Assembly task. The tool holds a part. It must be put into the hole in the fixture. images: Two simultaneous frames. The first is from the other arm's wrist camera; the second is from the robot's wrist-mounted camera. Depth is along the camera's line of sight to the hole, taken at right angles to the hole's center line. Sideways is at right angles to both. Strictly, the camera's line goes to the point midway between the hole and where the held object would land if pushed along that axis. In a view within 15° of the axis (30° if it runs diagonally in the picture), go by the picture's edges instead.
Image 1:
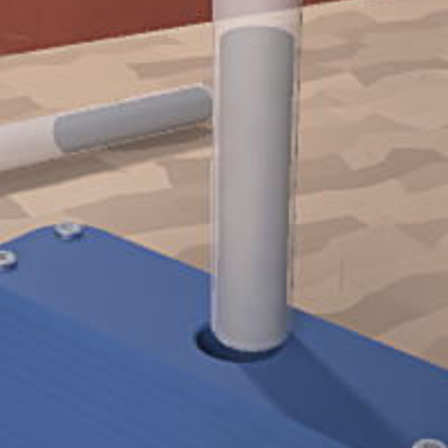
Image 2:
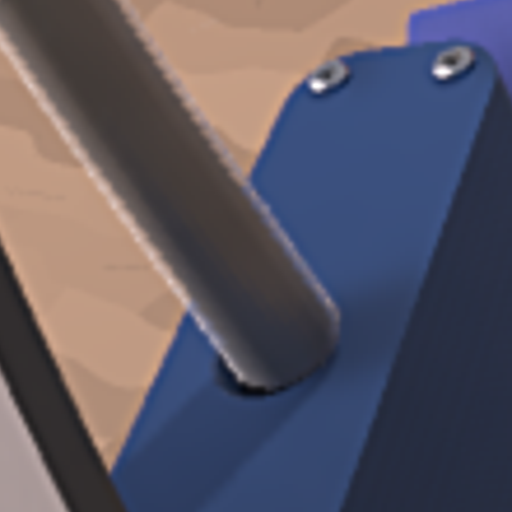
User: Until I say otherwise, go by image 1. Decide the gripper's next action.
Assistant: Swing the part's top 2 degrees right and 5 degrees away from the camera, pivoting on its leading end. Shift the part 0.0019 m left and 0.0020 m toward the camera. Then push it straight in.
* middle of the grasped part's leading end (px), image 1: (251, 330)
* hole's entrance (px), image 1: (237, 339)
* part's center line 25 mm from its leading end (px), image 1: (254, 185)
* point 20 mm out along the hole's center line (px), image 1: (245, 219)
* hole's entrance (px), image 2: (271, 349)
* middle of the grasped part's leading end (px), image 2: (291, 347)
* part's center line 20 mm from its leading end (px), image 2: (191, 209)
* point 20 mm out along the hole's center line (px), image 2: (188, 208)
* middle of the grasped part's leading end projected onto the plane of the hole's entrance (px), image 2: (293, 351)
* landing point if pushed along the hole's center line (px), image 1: (251, 334)
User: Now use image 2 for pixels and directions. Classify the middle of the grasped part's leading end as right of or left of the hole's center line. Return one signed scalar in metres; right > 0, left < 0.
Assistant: 0.0018
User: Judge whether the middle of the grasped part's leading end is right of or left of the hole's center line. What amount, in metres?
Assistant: 0.0018 m right
